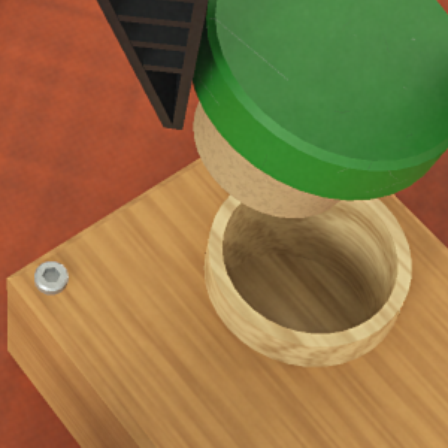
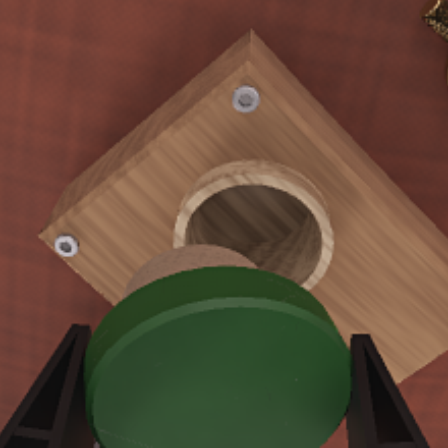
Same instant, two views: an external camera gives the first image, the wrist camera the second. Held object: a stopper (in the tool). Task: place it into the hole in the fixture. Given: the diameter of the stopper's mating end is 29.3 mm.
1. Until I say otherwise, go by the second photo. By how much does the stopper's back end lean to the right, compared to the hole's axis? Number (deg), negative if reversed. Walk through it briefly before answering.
Leading end at (196, 307)
20 mm back along its center line: (216, 377)
If it were straight, that would be at (186, 378)
The difference has a component of 29.7 px to the right
At about 6.45 px/mm, that's 29.7 / 6.45 = 4.6 mm
Its back end leans asin(4.6 / 20) = 13° that way, so its leading end points to the left
Answer: +13
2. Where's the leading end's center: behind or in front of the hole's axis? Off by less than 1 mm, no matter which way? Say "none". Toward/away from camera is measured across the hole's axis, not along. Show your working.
The second photo: leading end at (196, 307), hole at (253, 245)
The first photo: leading end at (274, 142), hole at (309, 254)
Let g be the gap along the axis, d the offset away from the second photo's camera, and s the offset to the right in the second photo
s ≈ -10.0 mm
In the second photo it looks 12.0 mm out along the axis: 0.51 g + 0.86 d + 0.05 s = 12.0
In the first photo it looks 14.9 mm out along the axis: 0.52 g - 0.84 d + 0.13 s = 14.9
Solving: g = 27.9 mm, d = -2.0 mm
Answer: in front
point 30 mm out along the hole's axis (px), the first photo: (339, 157)
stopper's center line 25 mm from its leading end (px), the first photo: (337, 53)
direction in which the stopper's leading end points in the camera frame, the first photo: [-0.24, 0.58, 0.78]
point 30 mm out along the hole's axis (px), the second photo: (251, 328)
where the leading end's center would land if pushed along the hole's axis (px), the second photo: (207, 232)
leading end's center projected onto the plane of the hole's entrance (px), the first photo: (252, 232)
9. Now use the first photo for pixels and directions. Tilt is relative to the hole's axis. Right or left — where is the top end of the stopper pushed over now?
It is pushed over to the right.
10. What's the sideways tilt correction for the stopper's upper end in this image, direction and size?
Left, 13°
